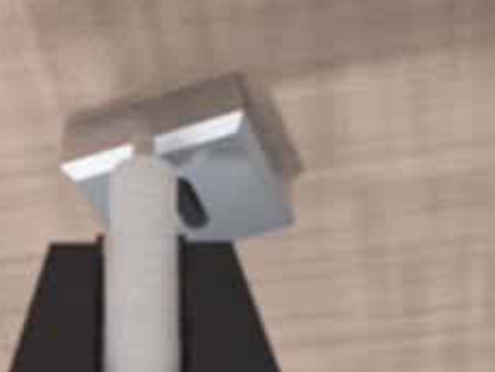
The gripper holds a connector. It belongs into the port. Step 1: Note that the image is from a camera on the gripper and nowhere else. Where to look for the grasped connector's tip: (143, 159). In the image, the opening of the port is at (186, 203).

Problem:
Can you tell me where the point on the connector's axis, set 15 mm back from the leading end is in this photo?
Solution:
(142, 263)
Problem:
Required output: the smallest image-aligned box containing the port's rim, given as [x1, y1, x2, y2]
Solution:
[163, 177, 209, 228]
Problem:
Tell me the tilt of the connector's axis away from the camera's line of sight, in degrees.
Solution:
42.4
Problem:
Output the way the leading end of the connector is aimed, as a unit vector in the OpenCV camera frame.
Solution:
[0.04, -0.70, 0.72]
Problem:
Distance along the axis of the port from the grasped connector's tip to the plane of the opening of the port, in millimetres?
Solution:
2.6 mm
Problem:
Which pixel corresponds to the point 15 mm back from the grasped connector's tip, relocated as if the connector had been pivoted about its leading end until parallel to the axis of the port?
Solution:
(144, 266)
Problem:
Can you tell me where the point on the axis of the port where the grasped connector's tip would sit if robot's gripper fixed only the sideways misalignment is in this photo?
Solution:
(187, 219)
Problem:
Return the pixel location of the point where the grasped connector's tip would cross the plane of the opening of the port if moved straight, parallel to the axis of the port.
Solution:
(143, 143)
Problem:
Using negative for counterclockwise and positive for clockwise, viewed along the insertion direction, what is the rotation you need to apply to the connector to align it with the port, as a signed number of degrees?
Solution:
-23.2°
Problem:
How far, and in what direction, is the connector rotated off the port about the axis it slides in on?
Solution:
23.2 degrees clockwise
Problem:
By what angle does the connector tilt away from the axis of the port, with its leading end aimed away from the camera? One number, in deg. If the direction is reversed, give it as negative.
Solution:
1.7
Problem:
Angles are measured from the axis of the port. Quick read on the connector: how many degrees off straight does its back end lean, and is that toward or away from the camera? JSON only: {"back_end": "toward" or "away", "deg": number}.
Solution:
{"back_end": "toward", "deg": 1.7}
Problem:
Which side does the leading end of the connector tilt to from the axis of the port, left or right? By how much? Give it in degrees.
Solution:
0.6° right
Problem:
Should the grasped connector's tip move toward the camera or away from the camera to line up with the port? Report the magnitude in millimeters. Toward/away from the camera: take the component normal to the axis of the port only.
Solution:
9.6 mm away
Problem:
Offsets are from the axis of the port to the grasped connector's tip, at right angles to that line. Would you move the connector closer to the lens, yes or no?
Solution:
No
